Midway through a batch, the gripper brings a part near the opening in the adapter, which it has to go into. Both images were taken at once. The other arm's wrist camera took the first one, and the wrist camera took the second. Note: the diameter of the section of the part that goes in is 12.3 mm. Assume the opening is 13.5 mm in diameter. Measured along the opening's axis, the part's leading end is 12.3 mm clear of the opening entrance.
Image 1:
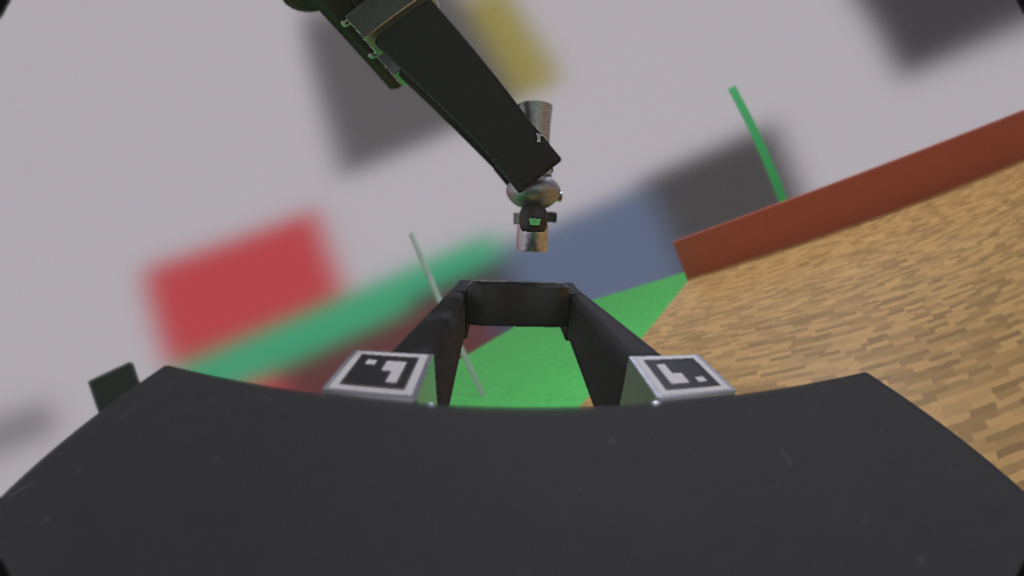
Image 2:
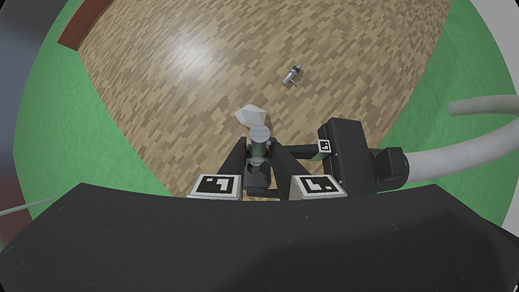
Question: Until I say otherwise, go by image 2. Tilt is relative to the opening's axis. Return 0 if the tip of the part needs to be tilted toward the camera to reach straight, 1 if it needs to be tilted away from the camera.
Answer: 0
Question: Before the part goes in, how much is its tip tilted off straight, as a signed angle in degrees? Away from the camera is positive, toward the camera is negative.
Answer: +2°
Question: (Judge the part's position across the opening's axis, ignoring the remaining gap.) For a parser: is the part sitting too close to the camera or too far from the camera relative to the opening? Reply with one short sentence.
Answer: It is too far from the camera.
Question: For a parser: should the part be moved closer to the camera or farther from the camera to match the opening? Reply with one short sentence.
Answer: It should be moved closer to the camera.
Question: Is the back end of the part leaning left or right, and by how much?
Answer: Right, 7°
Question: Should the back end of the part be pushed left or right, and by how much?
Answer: Left, 7°
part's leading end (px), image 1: (531, 251)
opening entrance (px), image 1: (522, 281)
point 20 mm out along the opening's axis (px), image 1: (523, 232)
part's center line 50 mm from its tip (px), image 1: (534, 128)
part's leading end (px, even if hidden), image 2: (256, 160)
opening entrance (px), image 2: (253, 167)
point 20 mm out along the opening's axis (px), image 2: (251, 161)
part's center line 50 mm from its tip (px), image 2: (258, 139)
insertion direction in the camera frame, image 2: [0.06, 0.39, 0.92]
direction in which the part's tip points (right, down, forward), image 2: [-0.06, 0.39, 0.92]
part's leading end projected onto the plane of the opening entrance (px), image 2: (257, 164)
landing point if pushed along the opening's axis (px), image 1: (531, 282)
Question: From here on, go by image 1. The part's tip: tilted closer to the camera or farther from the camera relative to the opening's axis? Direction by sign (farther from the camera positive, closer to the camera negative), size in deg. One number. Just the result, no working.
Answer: +7
